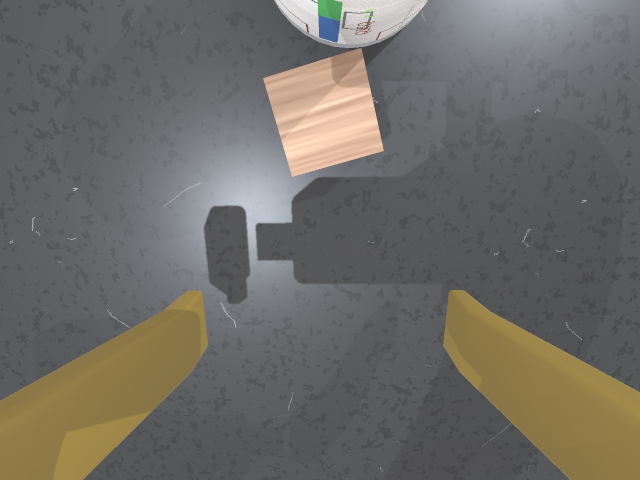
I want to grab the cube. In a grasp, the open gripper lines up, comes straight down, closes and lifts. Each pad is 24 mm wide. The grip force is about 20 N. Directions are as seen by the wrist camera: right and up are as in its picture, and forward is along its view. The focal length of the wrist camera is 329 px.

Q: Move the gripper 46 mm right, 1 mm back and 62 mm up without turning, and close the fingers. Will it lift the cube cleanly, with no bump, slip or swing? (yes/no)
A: no

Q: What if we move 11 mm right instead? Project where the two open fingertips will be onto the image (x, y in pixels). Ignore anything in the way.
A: (235, 319) and (475, 319)

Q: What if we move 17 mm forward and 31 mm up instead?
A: (218, 237) and (430, 236)

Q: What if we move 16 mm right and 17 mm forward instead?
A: (256, 309) and (467, 309)

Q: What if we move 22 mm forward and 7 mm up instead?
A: (222, 290) and (426, 290)

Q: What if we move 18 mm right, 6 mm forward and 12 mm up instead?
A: (256, 285) and (486, 285)
